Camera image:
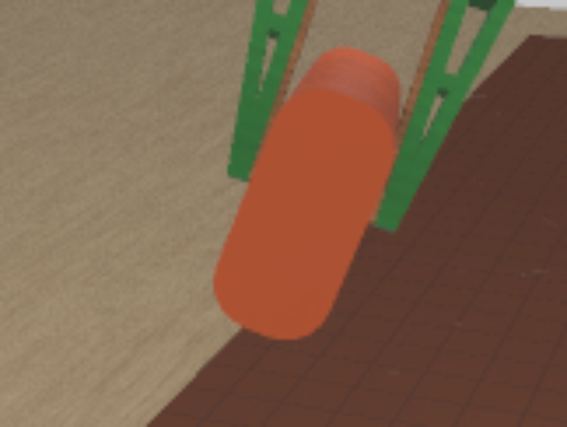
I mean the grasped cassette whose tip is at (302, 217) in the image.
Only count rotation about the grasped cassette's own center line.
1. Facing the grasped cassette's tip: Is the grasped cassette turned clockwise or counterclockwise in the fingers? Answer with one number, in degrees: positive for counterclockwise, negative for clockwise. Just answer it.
-3
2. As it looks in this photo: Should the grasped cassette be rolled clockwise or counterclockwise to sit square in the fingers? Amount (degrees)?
Counterclockwise, 3 degrees
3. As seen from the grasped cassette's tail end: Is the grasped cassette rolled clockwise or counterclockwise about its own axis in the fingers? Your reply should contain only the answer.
Counterclockwise
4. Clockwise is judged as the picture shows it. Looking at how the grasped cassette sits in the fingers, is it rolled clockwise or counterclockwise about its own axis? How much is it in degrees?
Clockwise, 3 degrees
